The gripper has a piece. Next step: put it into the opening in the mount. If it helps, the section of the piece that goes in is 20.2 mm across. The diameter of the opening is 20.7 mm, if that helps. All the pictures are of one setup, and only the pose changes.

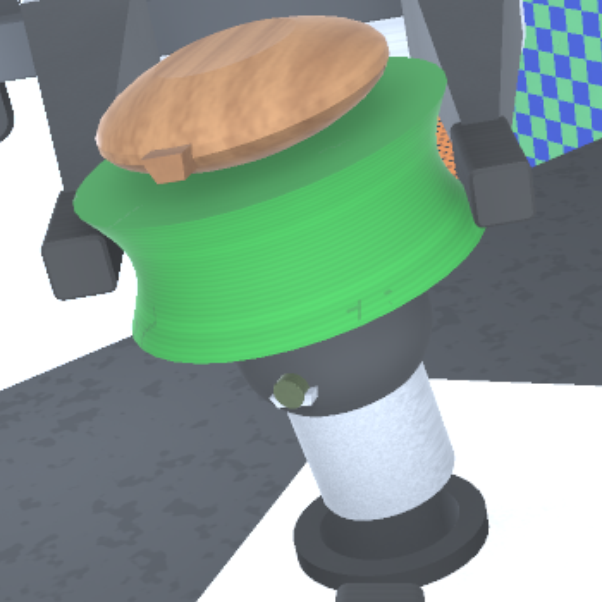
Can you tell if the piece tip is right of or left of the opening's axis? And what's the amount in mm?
1.2 mm right

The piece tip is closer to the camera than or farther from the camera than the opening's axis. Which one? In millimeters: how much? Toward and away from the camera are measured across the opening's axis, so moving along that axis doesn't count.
1.9 mm farther

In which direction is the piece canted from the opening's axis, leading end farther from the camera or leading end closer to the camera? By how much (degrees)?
0°
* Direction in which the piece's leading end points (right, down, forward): [0.27, 0.81, 0.53]

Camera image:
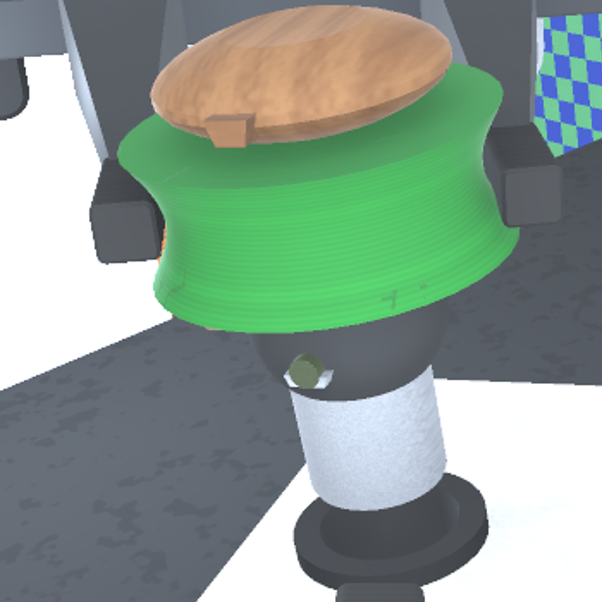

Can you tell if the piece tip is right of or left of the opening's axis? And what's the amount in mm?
0.2 mm left

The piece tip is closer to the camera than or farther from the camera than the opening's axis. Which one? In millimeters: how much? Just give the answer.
4.3 mm farther

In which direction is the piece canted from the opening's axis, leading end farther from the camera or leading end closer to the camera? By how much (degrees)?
0°
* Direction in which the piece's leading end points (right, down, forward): [0.13, 0.84, 0.52]

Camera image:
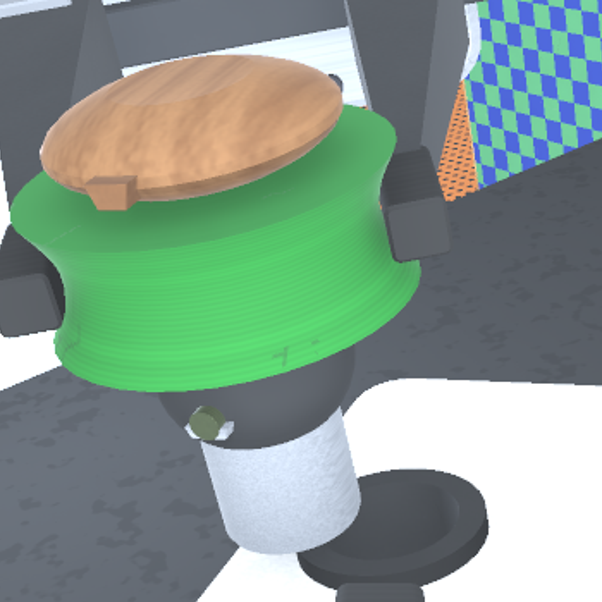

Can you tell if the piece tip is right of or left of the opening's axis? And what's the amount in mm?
13.4 mm left

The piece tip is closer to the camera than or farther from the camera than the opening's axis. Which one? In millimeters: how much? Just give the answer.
3.7 mm farther

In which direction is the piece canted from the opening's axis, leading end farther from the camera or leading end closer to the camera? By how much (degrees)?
1° farther
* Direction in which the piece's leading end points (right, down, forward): [0.14, 0.83, 0.54]

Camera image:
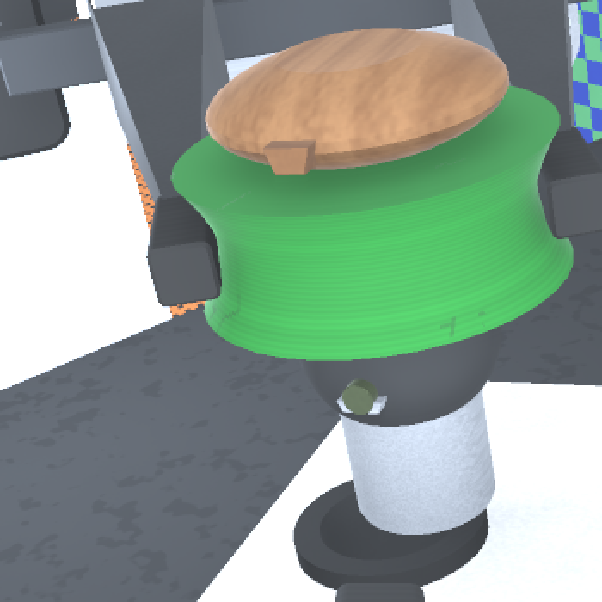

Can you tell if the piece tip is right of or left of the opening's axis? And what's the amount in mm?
6.1 mm right

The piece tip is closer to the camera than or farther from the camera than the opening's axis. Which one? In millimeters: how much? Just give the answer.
0.4 mm farther

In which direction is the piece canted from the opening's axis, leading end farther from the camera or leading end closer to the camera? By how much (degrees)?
0°
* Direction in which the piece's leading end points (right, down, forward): [0.13, 0.84, 0.52]
